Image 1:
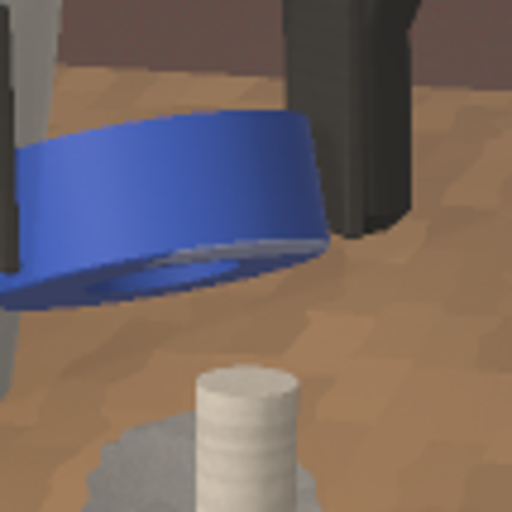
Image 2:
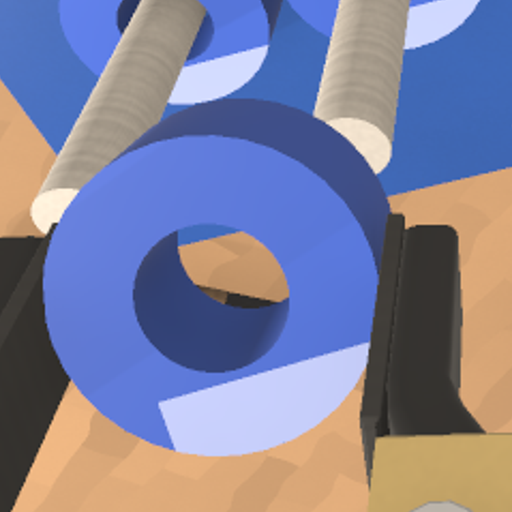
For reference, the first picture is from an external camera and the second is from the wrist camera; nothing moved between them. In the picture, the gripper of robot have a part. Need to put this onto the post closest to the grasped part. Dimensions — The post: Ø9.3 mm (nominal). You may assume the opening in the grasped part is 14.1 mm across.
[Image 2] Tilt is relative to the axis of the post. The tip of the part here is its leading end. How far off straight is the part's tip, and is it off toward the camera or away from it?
23°, away from the camera
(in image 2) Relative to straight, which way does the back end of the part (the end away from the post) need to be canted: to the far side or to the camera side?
Far side
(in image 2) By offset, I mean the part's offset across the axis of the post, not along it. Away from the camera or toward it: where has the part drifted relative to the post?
Away from it
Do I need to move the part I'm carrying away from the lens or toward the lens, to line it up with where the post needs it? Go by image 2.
I need to move it toward the lens.
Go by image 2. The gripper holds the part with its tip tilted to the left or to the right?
The tip is tilted to the right.
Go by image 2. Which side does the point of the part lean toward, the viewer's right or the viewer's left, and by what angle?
The viewer's right, 8°
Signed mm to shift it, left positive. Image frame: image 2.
-8 mm
